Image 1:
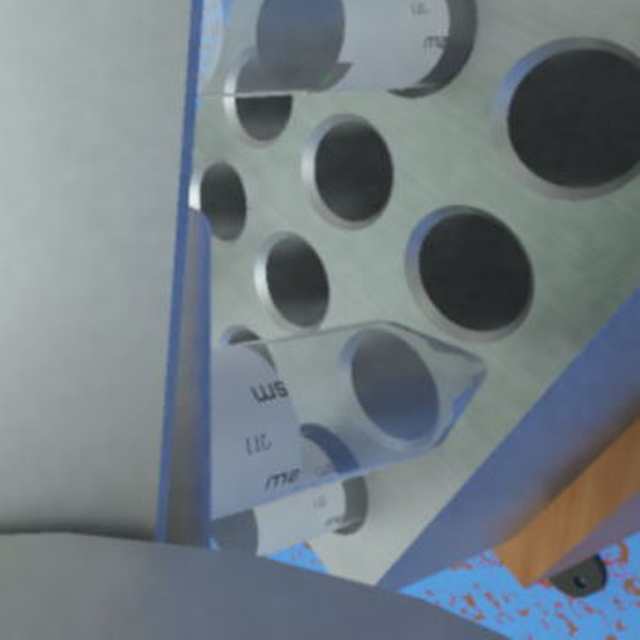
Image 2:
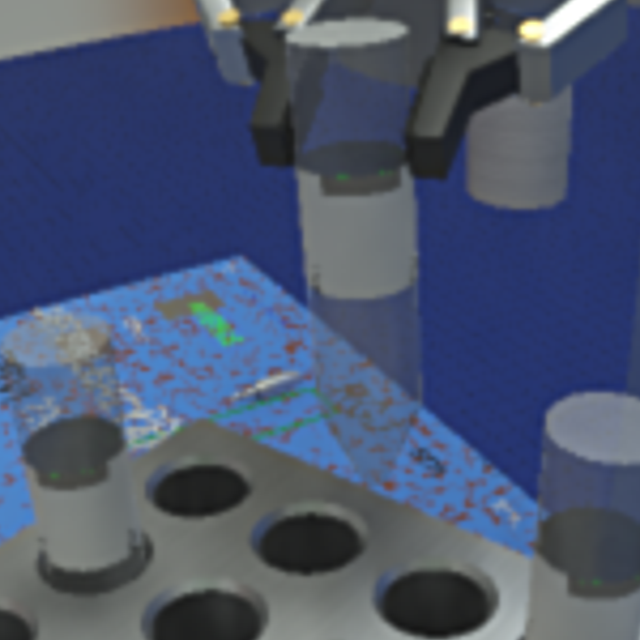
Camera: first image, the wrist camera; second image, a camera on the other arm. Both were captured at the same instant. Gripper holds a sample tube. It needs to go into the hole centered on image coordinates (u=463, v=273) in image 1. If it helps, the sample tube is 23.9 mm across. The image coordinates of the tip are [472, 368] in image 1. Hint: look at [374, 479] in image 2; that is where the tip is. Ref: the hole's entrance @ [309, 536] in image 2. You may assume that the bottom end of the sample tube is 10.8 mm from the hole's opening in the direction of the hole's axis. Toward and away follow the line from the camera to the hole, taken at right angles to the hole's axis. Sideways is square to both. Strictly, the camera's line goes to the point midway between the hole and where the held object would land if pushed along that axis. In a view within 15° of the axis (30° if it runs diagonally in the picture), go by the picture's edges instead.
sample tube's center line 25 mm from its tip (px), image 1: [376, 390]
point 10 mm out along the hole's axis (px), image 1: [429, 281]
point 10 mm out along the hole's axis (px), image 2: [307, 503]
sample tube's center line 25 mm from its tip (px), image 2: [369, 388]
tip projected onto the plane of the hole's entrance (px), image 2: [374, 515]
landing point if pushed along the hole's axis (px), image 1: [509, 357]
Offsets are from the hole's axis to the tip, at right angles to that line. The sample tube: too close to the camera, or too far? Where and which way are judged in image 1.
Too close
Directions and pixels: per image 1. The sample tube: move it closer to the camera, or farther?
Farther
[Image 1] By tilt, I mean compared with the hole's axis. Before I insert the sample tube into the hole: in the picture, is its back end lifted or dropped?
Lifted
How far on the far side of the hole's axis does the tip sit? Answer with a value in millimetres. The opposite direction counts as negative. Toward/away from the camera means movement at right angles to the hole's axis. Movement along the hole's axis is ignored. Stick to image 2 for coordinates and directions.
+7.8
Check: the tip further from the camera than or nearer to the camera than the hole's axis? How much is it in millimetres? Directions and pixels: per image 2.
further, 7.8 mm
